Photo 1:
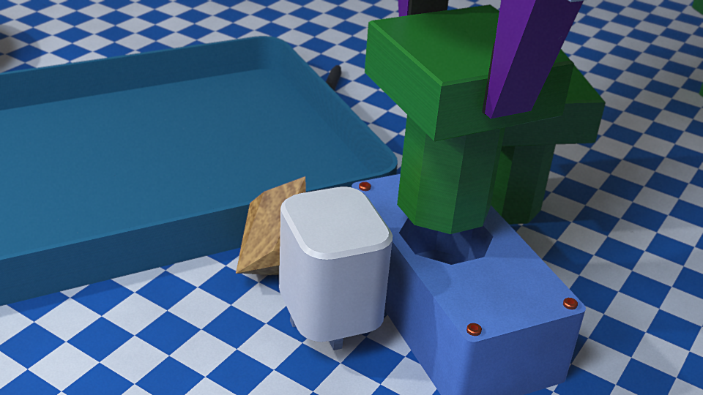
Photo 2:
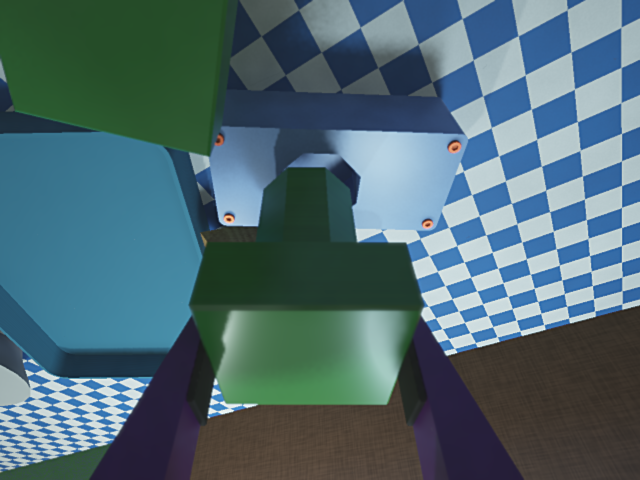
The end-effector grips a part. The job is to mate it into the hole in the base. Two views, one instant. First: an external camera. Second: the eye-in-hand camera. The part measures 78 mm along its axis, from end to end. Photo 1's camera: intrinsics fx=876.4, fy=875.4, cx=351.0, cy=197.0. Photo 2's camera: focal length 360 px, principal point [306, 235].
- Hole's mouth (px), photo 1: [446, 234]
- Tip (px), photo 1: [443, 205]
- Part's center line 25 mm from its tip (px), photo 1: [451, 157]
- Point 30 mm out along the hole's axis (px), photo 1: [454, 177]
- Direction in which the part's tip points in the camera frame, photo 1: [-0.06, 0.82, 0.57]
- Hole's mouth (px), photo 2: [318, 189]
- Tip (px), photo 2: [306, 203]
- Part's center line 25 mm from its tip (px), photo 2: [306, 241]
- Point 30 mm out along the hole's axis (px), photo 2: [320, 231]
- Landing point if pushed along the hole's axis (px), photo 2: [306, 188]
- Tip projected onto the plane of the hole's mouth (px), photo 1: [440, 226]
